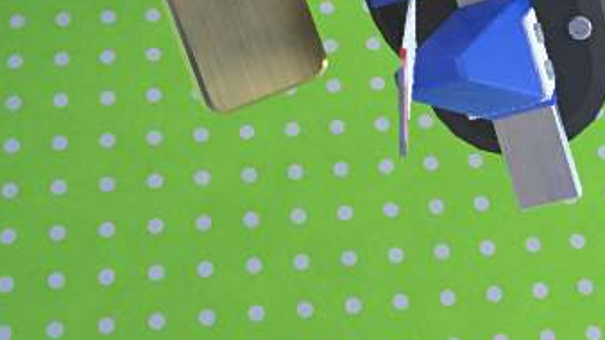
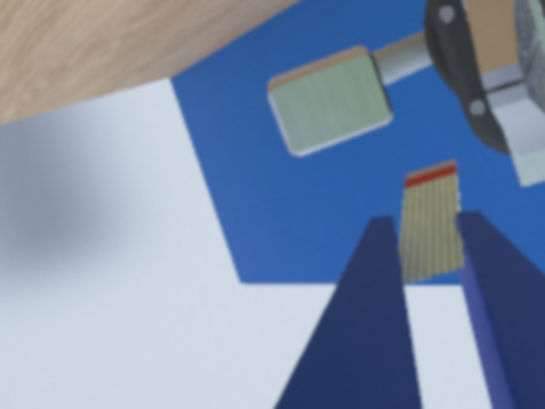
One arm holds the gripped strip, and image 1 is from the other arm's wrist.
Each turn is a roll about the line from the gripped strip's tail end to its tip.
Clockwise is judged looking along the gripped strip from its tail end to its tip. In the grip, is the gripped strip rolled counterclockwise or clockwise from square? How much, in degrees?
counterclockwise, 16°
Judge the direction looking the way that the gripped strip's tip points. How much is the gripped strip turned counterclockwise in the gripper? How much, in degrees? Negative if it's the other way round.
16
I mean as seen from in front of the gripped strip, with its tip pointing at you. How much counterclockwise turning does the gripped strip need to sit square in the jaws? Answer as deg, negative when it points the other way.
16
